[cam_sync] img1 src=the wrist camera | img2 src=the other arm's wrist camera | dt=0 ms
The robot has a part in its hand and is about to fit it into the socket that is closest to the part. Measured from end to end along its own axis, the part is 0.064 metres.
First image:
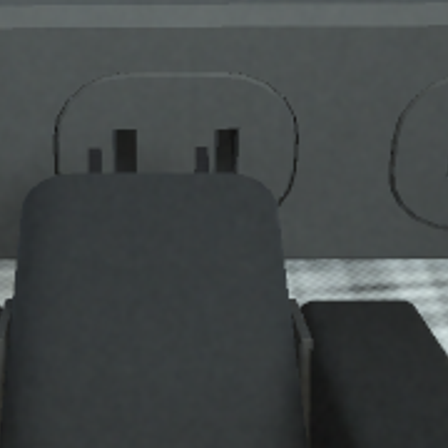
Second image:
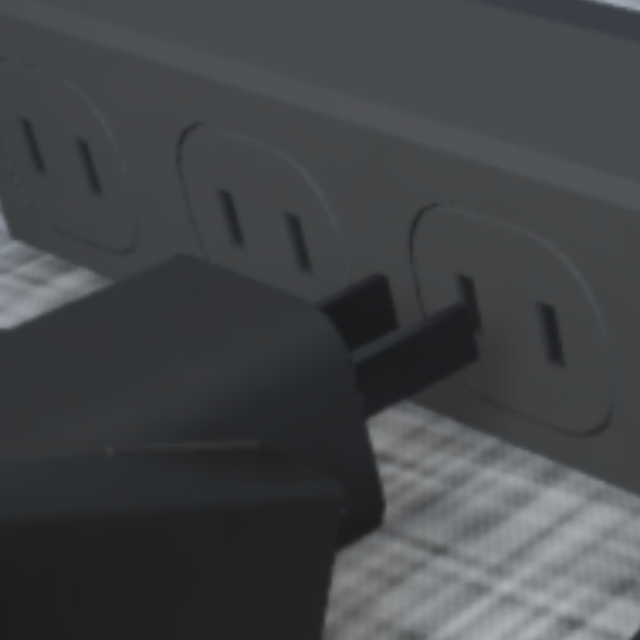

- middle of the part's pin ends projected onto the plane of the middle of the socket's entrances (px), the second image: (482, 287)
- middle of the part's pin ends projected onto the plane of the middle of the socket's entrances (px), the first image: (147, 134)
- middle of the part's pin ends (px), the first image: (148, 167)

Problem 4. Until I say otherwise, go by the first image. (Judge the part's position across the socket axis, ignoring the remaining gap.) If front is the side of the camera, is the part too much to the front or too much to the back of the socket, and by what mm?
Too much to the front, 3 mm.
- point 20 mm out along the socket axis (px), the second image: (357, 403)
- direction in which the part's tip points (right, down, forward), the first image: [0.02, -0.60, 0.80]
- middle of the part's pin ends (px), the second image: (430, 314)
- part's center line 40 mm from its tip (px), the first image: (151, 400)

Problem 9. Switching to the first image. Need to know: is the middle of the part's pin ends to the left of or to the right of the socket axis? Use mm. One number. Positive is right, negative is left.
-3
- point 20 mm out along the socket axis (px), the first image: (179, 254)
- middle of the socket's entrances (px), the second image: (509, 322)
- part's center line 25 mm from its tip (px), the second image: (225, 419)
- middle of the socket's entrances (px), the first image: (175, 155)
